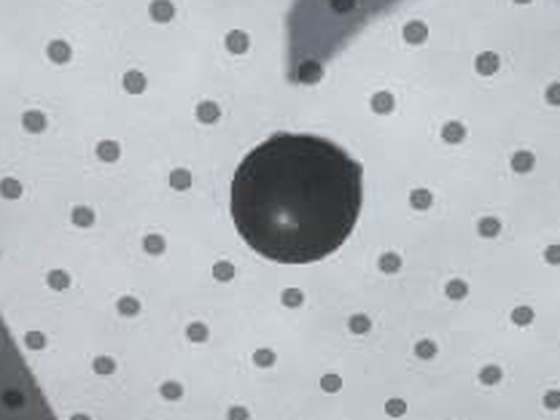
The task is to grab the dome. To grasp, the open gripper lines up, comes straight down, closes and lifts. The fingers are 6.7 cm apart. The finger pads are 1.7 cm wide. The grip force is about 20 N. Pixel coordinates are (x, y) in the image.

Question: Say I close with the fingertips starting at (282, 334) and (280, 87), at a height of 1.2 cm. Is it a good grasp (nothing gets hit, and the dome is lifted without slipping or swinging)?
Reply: No
